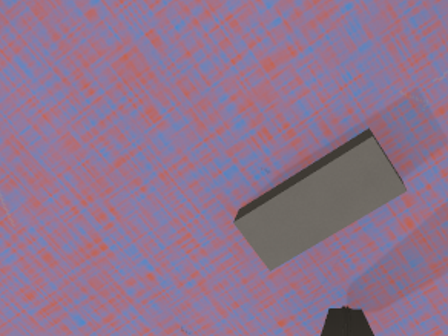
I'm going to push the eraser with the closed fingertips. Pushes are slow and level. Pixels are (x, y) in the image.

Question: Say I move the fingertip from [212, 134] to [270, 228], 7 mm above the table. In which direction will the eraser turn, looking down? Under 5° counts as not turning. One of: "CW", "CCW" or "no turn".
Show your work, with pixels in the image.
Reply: In the image, it goes mostly down.
The center of mass is at [319, 200].
The push's line passes left of the center of mass.
Pushing down, left of the center of mass, turns it counterclockwise.
Answer: CCW
